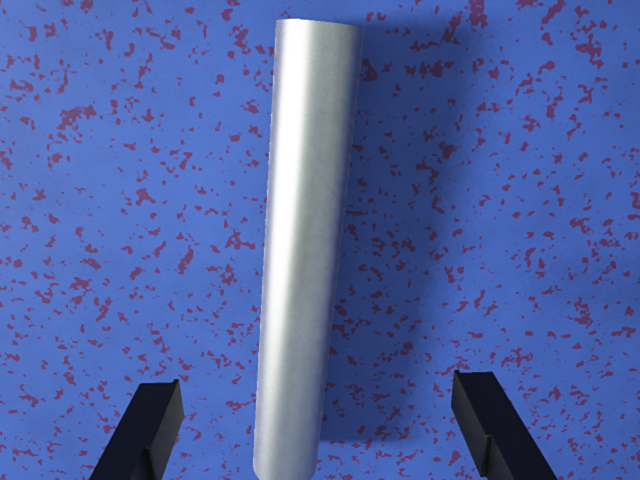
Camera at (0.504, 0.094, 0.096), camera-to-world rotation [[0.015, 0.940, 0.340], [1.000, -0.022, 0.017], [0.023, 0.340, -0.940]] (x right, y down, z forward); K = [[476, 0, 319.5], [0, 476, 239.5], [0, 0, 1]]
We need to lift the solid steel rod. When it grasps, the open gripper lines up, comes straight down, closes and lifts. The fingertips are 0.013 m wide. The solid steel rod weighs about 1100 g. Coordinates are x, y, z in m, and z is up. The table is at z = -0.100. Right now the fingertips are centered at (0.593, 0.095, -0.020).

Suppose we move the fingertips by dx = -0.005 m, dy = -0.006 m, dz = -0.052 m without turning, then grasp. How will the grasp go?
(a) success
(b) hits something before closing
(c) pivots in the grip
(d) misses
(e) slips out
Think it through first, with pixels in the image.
Open fingertips: (198, 299) and (401, 293)
Their height above the table: 0.028 m
Way in: clear.
The fingers overlap it by 0.002 m from their tips.
They meet a corner or a slope.
That's too steep for friction to hold.
Answer: e
